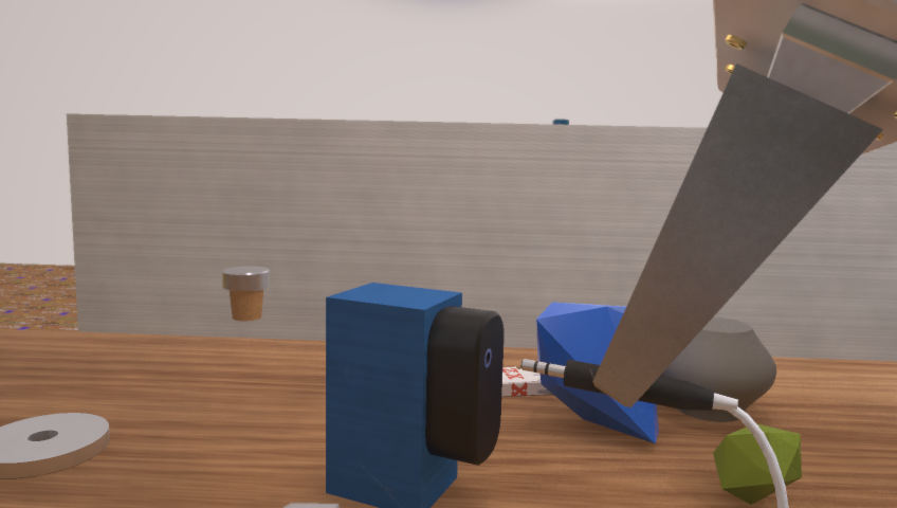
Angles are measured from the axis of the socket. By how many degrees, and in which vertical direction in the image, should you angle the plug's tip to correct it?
2° down
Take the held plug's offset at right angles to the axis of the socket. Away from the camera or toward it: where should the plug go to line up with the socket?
Toward it
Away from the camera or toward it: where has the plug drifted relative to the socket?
Away from it
